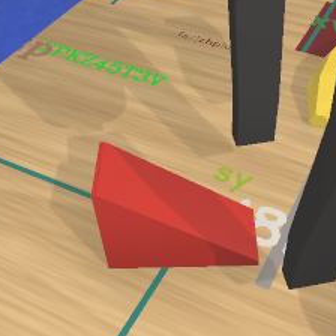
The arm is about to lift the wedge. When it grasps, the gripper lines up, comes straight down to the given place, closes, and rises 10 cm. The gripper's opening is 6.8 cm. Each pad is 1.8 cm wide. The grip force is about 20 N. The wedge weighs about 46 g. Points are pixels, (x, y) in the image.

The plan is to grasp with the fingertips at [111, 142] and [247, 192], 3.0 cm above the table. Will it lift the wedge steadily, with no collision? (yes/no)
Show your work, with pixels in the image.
Way in: clear.
The fingers overlap it by 0.7 cm from their tips.
They meet a corner or a slope.
That's too steep for friction to hold.
Answer: no
